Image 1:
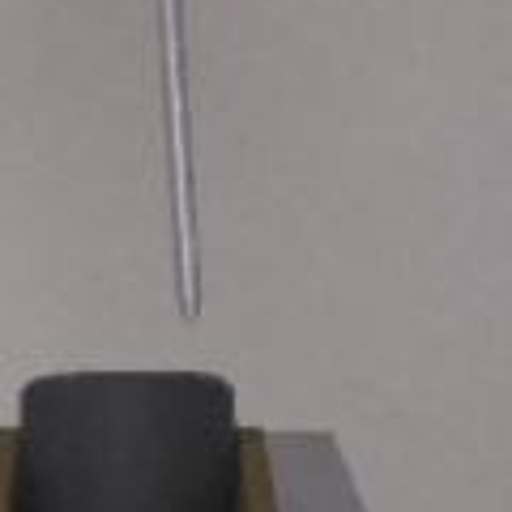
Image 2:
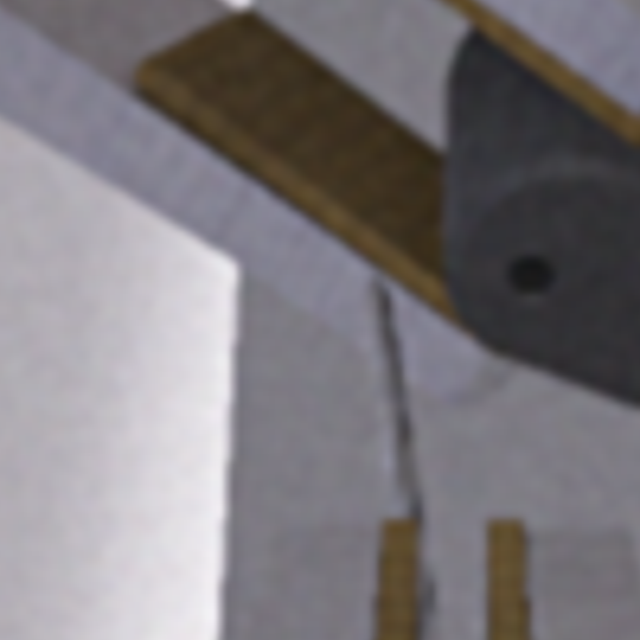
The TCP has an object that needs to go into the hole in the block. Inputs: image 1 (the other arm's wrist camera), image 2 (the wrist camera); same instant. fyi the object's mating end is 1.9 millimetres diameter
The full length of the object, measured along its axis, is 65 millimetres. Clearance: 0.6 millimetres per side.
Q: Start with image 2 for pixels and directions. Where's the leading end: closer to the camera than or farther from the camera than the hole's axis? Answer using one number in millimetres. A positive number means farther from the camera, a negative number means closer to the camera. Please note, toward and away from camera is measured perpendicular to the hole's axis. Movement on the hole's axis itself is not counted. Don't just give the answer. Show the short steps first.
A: Image 2: leading end at (374, 276), hole at (532, 278)
Image 1: leading end at (191, 335), hole at (145, 377)
Let g be the gap along the axis, d the offset away from image 2's camera, and s the offset to the right in image 2
s ≈ -10.5 mm
In image 2 it looks -0.5 mm out along the axis: 0.56 g + 0.83 d + 0.04 s = -0.5
In image 1 it looks 3.1 mm out along the axis: 0.99 g - 0.05 d - 0.09 s = 3.1
Solving: g = 2.1 mm, d = -1.5 mm
Answer: -1.5
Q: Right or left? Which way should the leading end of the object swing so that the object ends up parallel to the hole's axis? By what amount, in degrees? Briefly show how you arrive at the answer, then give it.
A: Leading end at (374, 276)
30 mm back along its center line: (414, 563)
If it were straight, that would be at (362, 565)
The difference has a component of 51.9 px right
At about 17.33 px/mm, that's 51.9 / 17.33 = 3.0 mm
Its back end leans asin(3.0 / 30) = 6° that way, so its leading end points left
Answer: right, 6 degrees
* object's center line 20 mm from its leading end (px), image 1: (174, 79)
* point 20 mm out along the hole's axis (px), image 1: (141, 129)
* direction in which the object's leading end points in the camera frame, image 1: [0.06, 0.98, -0.19]
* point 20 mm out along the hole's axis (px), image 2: (538, 460)
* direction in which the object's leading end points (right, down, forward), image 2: [-0.11, -0.62, 0.78]
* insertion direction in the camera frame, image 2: [-0.01, -0.62, 0.78]
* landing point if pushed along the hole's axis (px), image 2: (375, 258)
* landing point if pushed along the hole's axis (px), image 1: (191, 362)
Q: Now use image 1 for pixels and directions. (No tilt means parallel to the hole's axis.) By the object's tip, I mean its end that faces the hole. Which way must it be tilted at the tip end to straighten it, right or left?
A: left
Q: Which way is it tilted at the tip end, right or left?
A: right
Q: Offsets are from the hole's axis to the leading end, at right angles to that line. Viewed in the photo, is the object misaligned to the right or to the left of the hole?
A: Right
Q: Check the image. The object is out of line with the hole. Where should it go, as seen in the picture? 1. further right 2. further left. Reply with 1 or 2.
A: 2
